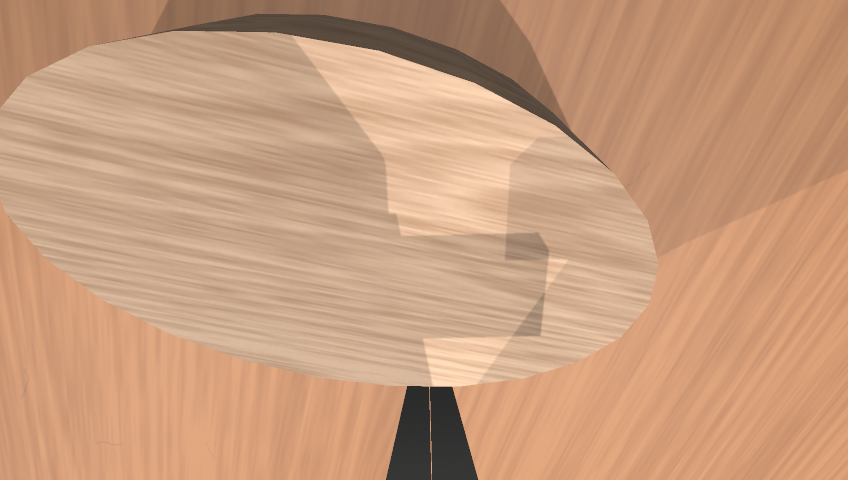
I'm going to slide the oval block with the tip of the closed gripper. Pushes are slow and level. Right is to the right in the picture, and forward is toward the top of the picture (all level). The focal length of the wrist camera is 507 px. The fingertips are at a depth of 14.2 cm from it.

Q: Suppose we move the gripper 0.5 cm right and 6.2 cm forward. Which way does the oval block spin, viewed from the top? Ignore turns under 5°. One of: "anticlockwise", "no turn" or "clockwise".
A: anticlockwise

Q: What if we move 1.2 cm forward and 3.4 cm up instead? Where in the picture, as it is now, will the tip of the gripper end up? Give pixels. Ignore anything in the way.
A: (432, 462)

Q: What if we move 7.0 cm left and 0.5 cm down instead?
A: (185, 378)
